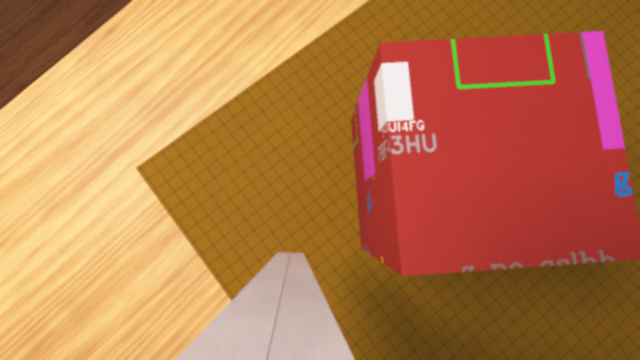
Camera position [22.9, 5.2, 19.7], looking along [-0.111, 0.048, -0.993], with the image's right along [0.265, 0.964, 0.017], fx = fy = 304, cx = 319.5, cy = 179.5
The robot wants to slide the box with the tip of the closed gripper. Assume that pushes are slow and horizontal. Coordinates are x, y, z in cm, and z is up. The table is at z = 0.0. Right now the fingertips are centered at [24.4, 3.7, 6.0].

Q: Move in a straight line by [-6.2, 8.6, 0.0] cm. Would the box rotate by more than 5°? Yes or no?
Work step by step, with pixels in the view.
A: The push goes from [290, 258] to [432, 80].
In the view, it goes mostly up.
The center of mass is at [451, 167]. Projected to the push's height, it's at [464, 162].
The push's line passes left of the center of mass.
Pushing up, left of the center of mass, turns it clockwise.
Answer: Yes
